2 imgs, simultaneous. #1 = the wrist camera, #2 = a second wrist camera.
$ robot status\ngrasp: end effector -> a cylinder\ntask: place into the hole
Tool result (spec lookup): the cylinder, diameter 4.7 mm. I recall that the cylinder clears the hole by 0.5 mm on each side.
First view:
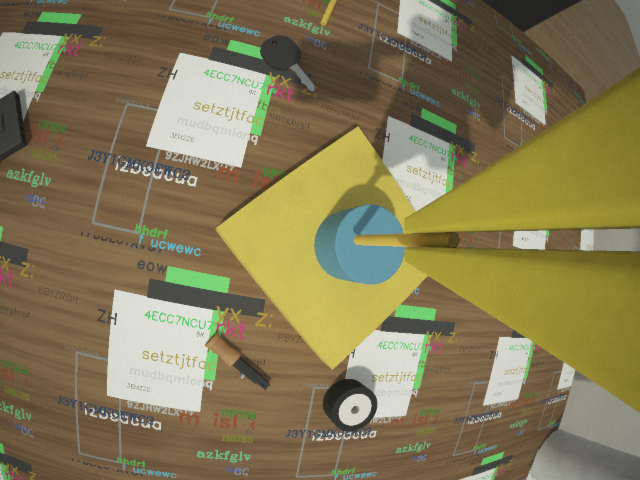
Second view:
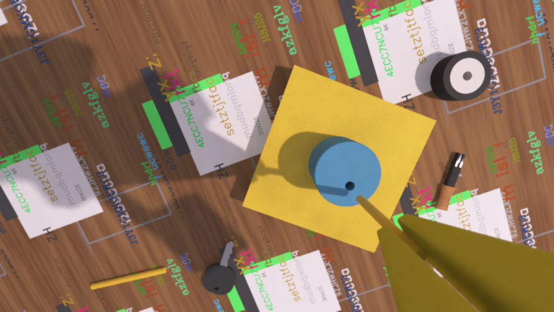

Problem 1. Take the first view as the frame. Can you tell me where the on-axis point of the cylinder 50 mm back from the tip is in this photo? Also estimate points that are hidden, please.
(426, 240)
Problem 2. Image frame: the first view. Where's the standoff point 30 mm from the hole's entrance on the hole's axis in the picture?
(394, 237)
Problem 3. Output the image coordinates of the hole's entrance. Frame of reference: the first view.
(360, 239)
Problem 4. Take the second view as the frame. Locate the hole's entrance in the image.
(349, 186)
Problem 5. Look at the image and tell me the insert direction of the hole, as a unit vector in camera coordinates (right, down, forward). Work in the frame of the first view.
[-0.35, 0.03, 0.94]
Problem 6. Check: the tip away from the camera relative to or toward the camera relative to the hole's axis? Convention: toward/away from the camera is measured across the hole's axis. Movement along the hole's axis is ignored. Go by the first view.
toward
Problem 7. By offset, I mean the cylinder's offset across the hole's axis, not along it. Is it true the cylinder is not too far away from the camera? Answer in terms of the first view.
Yes
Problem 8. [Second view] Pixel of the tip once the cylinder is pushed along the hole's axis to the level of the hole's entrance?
(355, 193)
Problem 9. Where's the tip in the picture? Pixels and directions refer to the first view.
(358, 240)
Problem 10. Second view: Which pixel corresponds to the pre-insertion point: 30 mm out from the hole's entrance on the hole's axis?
(366, 203)
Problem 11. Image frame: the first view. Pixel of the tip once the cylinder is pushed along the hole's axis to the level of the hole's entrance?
(349, 240)
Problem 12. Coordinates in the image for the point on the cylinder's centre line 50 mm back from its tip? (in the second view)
(402, 238)
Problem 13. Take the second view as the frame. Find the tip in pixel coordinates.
(360, 198)
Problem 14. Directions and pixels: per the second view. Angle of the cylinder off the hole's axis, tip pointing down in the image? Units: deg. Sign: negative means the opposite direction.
1
